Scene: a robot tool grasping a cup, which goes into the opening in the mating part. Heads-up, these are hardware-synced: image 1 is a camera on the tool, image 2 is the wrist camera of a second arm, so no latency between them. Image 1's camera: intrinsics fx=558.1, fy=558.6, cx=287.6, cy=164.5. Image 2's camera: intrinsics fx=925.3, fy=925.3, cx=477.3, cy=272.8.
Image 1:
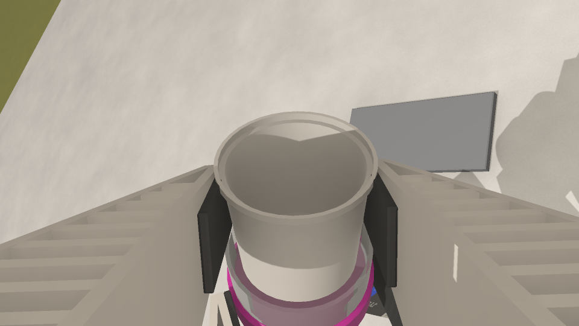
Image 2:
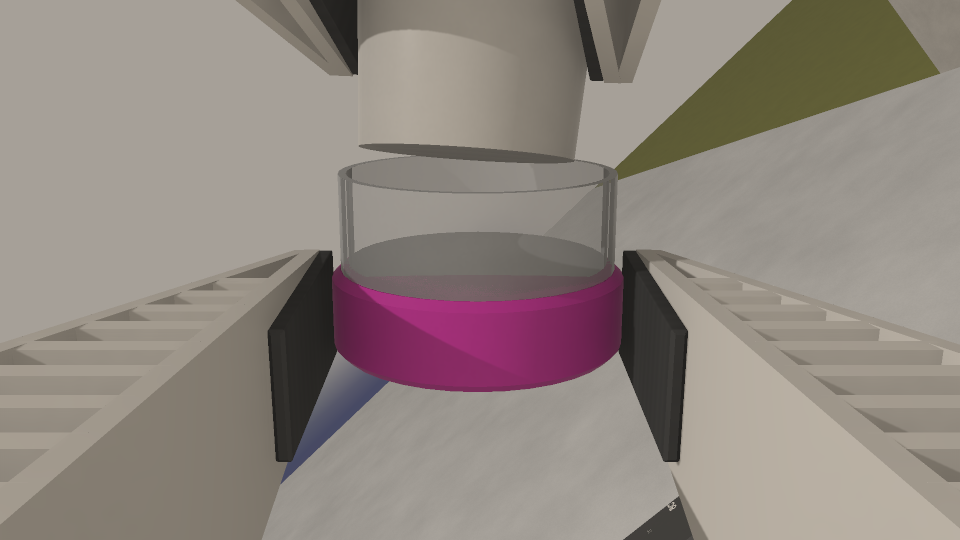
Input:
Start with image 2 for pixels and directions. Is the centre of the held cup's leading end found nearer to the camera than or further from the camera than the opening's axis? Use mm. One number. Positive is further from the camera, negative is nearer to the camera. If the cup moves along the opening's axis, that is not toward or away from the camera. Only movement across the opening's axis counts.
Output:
-5

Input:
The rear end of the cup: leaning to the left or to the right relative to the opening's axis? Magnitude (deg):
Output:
right, 4°

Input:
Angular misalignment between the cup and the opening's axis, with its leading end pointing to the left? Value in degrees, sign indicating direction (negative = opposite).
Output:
+4

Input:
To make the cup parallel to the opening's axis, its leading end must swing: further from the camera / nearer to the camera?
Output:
further
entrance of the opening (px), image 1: (298, 242)
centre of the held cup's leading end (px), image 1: (298, 253)
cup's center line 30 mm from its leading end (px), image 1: (295, 176)
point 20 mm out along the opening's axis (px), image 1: (296, 204)
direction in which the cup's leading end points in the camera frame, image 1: [0.04, 0.75, 0.66]
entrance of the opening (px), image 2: (477, 170)
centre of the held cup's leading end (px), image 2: (466, 154)
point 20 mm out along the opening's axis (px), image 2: (477, 40)
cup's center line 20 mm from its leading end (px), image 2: (475, 21)
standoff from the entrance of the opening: 3 mm
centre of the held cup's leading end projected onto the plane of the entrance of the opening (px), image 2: (466, 175)
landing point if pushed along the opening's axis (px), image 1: (299, 259)

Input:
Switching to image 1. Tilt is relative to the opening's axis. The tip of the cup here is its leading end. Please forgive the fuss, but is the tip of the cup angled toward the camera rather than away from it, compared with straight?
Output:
Yes

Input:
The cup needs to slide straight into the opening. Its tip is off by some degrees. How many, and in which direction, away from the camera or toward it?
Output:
11 degrees, toward the camera.
